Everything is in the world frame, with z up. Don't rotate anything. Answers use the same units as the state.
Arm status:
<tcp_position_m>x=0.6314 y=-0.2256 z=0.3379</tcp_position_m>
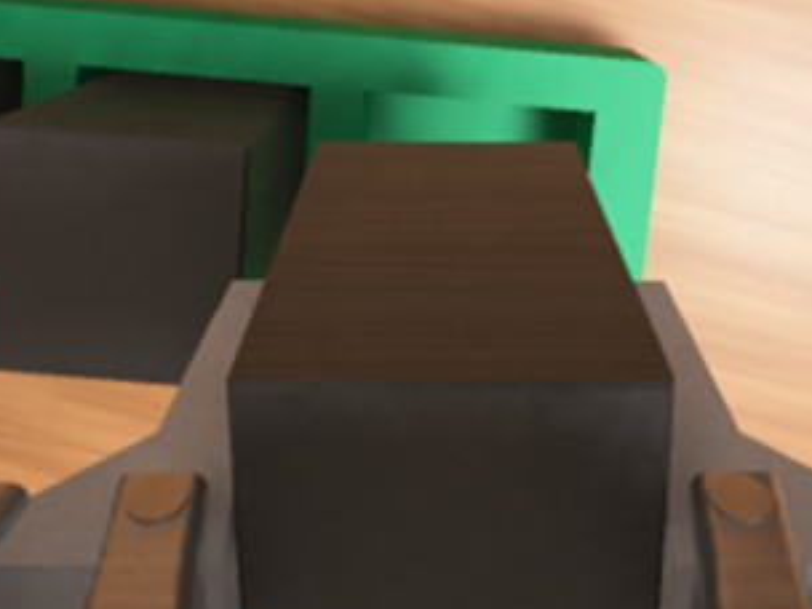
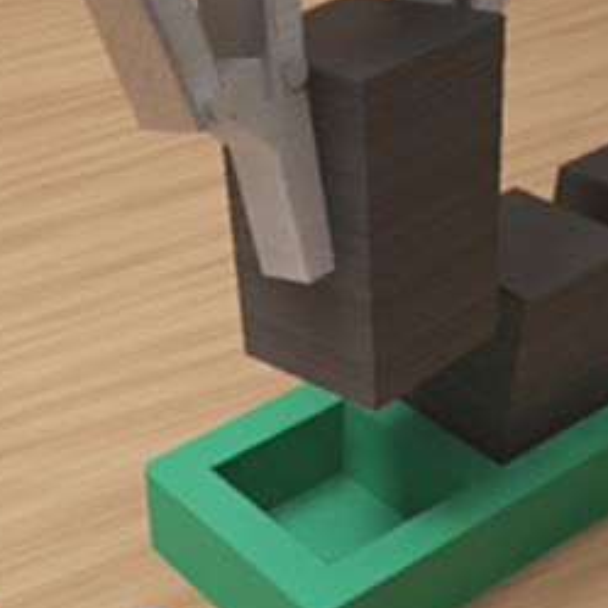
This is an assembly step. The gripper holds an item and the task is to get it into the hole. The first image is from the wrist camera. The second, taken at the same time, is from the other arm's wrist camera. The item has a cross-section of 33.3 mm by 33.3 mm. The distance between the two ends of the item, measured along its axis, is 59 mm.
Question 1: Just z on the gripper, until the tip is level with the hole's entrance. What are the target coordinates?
x=0.6314 y=-0.2256 z=0.3061
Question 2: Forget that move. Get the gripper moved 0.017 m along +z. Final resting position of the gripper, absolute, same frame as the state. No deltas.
x=0.6314 y=-0.2256 z=0.3549
